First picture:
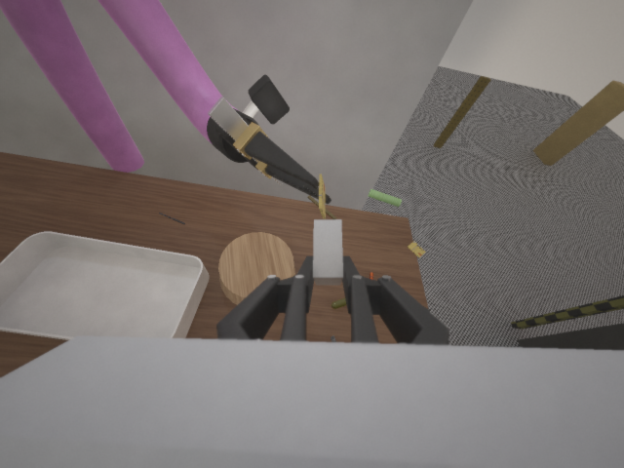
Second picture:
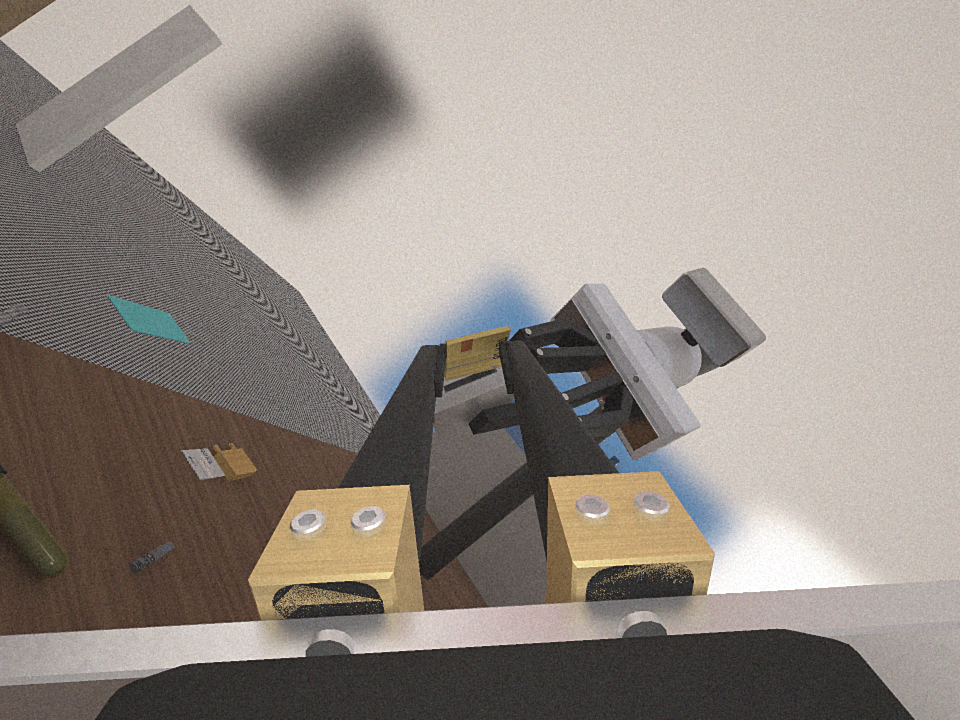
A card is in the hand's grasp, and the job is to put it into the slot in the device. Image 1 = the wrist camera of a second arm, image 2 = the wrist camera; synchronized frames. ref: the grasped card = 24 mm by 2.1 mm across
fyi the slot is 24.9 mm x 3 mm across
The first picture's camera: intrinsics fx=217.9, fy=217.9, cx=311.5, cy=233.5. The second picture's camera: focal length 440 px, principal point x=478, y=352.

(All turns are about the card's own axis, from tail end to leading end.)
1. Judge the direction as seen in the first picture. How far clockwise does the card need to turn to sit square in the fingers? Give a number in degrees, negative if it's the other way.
-15
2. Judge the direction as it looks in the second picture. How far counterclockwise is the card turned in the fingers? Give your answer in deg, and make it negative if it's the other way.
+15
